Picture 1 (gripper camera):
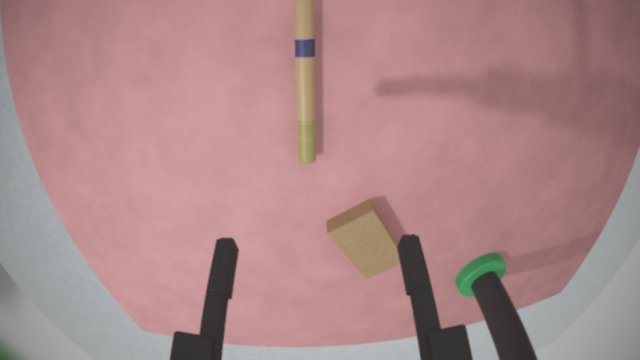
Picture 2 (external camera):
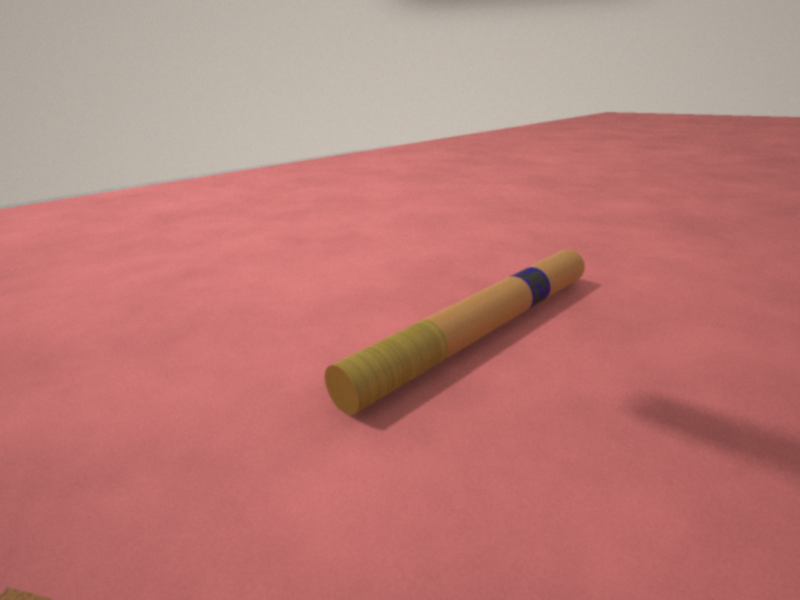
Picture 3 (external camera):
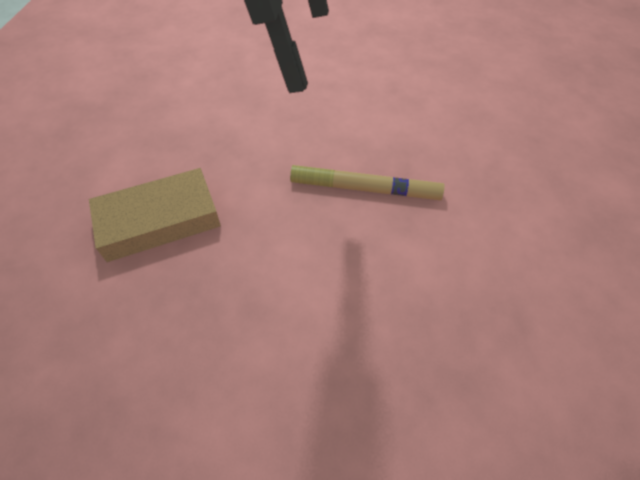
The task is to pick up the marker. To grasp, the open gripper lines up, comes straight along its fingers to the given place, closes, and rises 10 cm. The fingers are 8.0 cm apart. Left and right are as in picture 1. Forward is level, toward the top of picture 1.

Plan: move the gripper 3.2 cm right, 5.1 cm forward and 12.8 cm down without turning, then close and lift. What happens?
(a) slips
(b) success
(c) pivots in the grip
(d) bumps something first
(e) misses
d

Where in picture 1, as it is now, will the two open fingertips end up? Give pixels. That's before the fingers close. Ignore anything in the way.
(304, 84) and (399, 86)

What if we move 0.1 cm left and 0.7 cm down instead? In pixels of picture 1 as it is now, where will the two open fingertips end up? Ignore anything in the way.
(238, 234) and (394, 232)

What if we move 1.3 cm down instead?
(241, 226) and (392, 224)

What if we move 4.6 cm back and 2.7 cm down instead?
(258, 265) and (376, 263)

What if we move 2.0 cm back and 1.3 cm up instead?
(240, 290) and (397, 287)

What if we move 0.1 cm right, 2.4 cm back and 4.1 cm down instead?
(258, 226) and (379, 224)

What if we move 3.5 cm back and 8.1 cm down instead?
(266, 204) and (365, 203)

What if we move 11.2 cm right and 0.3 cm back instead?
(452, 240) and (547, 227)

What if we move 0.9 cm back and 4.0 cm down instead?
(252, 209) and (380, 207)
